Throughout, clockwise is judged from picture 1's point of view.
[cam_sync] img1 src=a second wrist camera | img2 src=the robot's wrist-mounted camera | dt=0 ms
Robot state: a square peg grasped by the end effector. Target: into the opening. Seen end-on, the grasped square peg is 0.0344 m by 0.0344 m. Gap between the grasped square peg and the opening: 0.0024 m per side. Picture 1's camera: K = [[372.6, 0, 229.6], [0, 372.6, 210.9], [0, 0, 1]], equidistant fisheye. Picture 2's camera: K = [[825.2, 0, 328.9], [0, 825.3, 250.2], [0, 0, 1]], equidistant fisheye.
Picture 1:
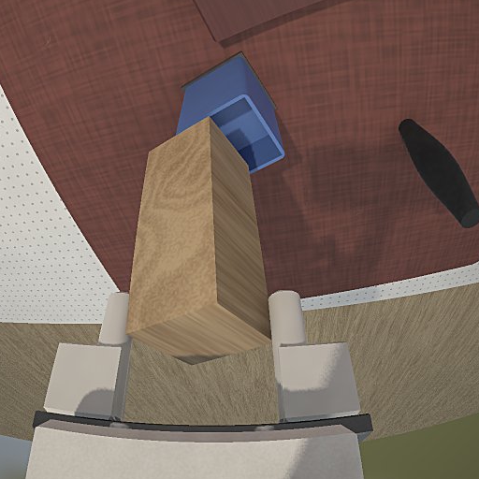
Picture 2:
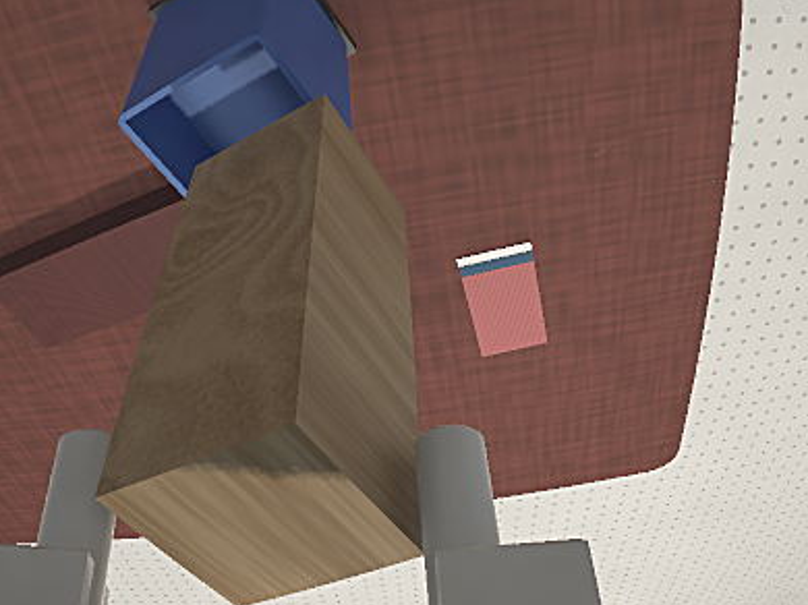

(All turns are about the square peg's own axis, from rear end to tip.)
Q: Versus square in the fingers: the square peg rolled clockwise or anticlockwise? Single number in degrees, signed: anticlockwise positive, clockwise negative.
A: 31
